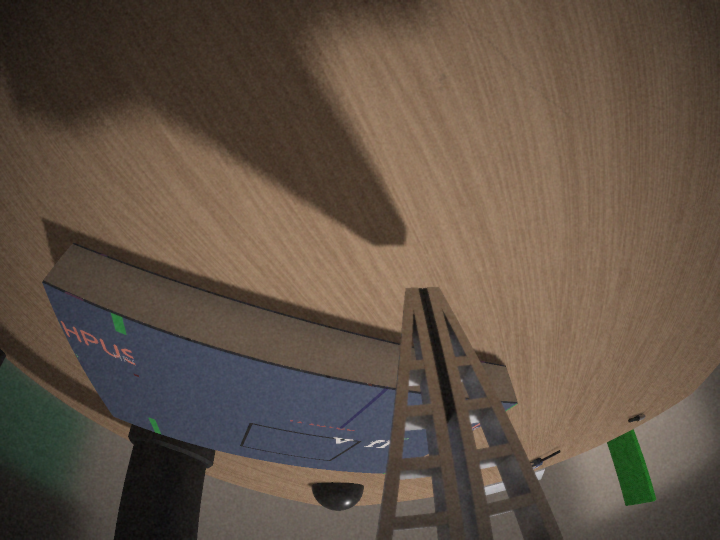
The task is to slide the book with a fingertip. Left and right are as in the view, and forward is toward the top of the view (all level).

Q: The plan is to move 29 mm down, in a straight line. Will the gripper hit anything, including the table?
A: Yes
